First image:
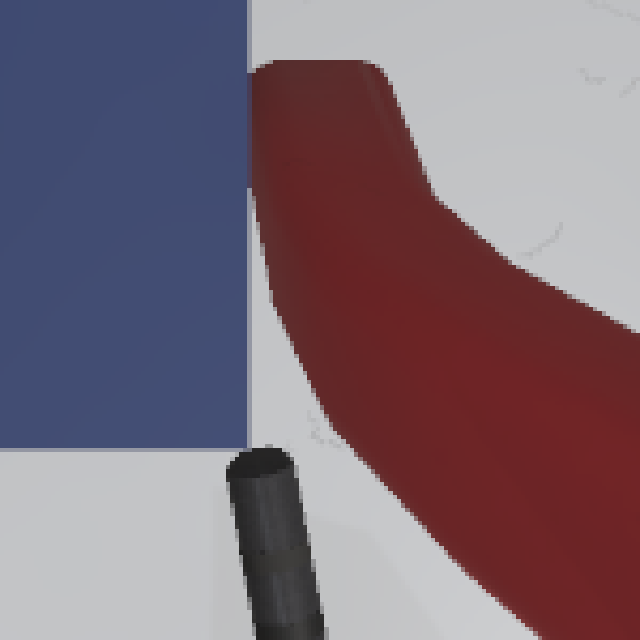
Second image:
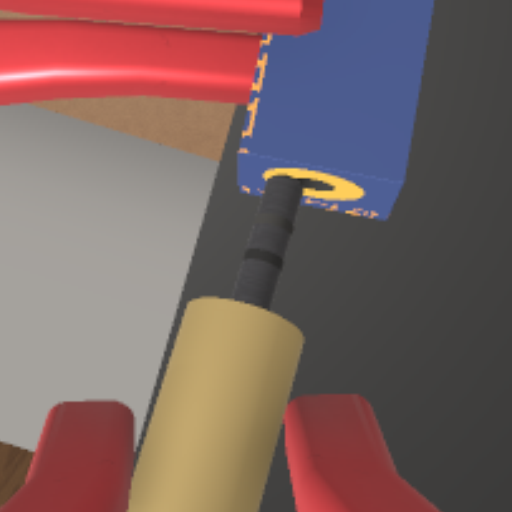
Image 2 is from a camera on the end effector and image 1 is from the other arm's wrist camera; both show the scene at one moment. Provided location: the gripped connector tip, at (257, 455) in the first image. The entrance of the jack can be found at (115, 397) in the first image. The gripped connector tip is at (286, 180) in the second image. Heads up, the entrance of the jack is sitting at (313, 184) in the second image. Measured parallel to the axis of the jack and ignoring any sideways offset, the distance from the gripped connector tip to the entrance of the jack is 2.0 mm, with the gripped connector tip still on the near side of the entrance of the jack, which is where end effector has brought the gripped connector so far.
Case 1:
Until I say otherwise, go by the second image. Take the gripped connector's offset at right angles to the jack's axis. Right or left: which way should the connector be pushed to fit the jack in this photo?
It should be pushed to the right.
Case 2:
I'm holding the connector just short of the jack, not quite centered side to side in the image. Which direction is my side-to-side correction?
Rightward.
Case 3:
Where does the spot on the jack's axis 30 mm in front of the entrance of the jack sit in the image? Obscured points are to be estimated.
(253, 506)
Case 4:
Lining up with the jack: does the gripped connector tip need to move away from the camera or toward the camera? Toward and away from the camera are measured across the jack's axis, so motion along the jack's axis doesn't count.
away
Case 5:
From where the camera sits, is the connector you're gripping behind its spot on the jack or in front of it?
In front
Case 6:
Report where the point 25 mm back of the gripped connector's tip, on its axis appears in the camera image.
(208, 448)
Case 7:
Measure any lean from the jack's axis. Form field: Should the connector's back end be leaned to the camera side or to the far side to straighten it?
The back end should be leaned 10° to the far side.
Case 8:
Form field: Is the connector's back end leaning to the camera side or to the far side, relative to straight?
The back end leans 10° to the camera side.
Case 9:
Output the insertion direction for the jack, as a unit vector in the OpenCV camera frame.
[0.20, -0.93, 0.31]
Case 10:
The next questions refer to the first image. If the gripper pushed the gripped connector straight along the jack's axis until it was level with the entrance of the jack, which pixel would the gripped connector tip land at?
(257, 415)
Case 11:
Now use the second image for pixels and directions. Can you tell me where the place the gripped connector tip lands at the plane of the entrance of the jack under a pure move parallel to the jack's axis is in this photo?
(290, 159)
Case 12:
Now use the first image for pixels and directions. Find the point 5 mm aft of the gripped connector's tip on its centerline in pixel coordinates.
(276, 556)
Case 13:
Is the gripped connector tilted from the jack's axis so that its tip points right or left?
left
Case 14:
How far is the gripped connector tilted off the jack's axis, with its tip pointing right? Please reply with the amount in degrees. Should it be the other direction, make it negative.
-11
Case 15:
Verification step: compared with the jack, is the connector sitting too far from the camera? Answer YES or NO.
NO
